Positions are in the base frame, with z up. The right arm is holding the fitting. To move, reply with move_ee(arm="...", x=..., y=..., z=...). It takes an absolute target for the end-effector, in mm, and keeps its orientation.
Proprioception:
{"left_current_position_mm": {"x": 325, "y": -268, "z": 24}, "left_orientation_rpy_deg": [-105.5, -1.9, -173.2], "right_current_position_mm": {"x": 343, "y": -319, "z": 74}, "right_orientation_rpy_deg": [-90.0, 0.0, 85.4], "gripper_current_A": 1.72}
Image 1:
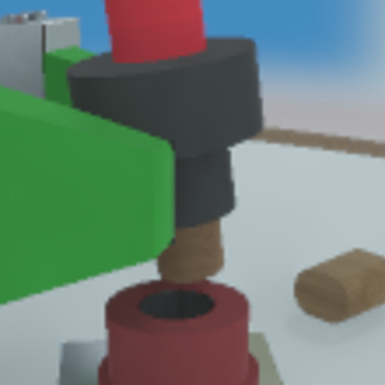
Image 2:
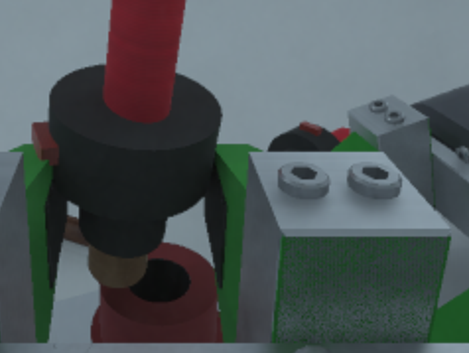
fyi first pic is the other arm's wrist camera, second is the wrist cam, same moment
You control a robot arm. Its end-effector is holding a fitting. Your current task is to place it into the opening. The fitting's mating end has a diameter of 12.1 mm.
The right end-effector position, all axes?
{"x": 343, "y": -319, "z": 74}
